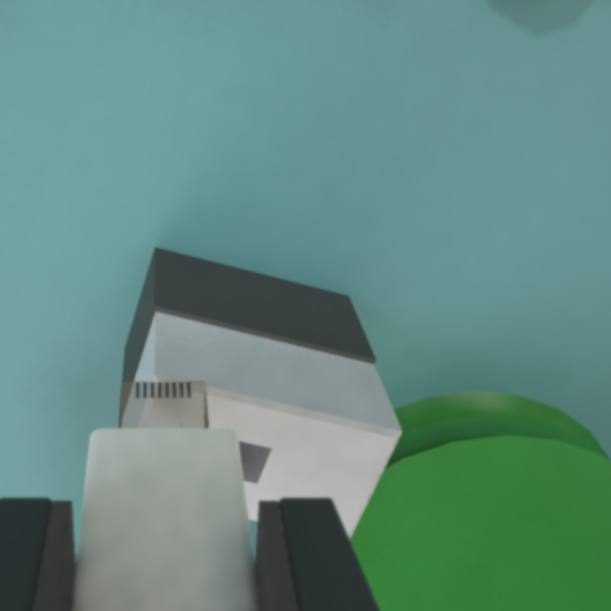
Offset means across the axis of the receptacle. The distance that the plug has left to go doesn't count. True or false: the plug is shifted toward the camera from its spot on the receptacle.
True

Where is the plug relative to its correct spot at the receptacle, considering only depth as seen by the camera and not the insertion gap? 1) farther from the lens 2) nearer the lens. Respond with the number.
2

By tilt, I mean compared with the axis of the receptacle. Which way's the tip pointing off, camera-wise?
Toward the camera.

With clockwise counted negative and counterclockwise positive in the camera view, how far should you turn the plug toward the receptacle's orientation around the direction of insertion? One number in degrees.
-16°

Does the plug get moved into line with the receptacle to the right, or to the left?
right

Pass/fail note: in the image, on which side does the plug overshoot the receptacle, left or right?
Left

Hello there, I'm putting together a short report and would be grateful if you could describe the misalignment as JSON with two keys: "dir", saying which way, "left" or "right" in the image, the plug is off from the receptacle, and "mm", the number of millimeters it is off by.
{"dir": "left", "mm": 8.8}
